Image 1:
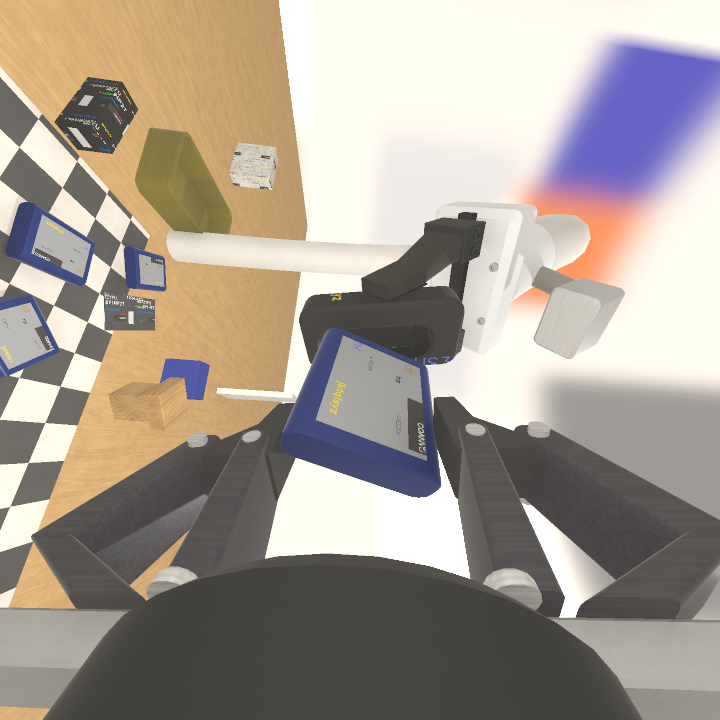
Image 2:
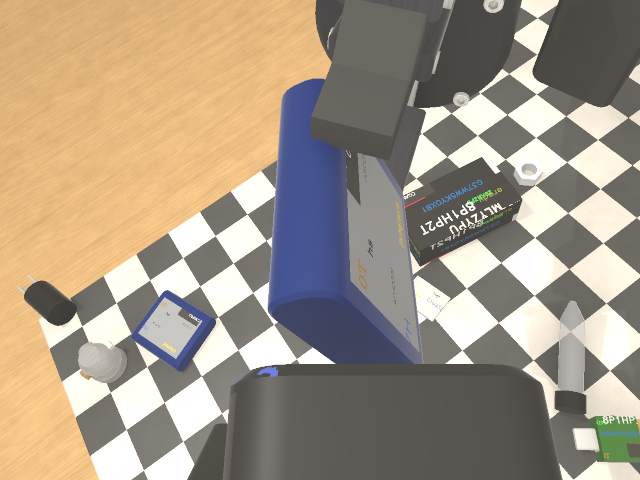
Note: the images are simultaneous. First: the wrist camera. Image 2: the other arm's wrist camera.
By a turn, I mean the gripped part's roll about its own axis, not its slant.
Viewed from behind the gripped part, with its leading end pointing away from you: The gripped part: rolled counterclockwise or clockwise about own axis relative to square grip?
clockwise

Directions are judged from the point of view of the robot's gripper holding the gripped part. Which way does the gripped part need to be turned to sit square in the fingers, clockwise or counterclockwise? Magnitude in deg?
counterclockwise, 28°

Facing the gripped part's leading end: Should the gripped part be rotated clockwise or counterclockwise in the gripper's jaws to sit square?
clockwise

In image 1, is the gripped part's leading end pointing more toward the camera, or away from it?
away

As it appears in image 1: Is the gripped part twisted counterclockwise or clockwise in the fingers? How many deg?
clockwise, 28°
